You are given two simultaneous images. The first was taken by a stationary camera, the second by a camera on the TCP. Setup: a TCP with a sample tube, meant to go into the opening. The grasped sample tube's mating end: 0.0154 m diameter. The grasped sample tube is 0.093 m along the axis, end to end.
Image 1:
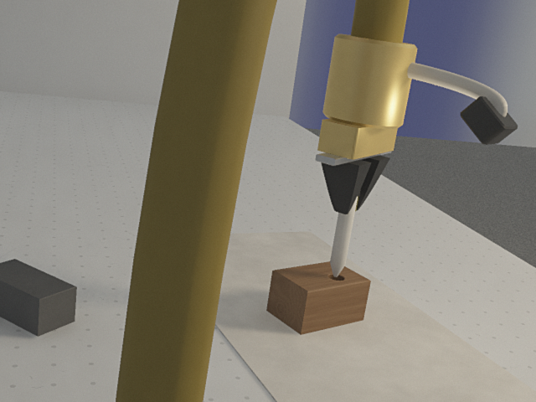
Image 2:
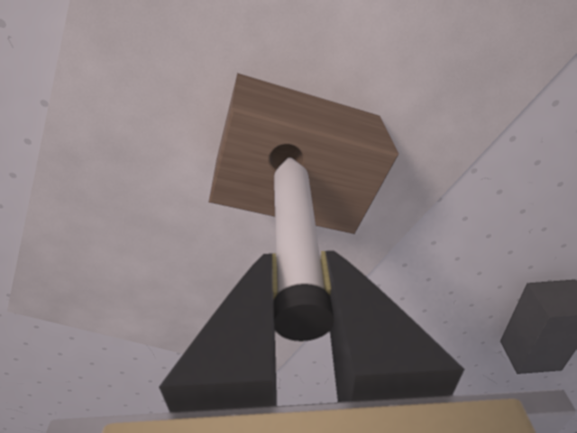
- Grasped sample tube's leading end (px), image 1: (335,276)
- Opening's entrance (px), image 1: (336,277)
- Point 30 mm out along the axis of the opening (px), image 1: (341,248)
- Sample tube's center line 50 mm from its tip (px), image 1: (343,228)
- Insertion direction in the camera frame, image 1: [-0.13, 0.95, 0.27]
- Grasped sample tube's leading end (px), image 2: (289,161)
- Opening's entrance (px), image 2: (286,159)
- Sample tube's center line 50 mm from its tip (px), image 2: (295,230)
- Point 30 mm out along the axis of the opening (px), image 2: (289,196)
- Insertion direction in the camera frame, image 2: [-0.06, -0.62, 0.78]
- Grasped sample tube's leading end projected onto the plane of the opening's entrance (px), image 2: (289,160)
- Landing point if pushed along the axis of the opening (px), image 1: (335,277)

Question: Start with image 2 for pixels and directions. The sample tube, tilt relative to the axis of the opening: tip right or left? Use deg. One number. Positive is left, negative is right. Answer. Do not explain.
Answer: 0

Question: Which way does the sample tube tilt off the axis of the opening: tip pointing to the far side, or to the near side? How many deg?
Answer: 0 degrees

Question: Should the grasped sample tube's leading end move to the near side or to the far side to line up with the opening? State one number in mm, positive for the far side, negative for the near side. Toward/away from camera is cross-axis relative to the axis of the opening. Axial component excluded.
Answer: -0.6
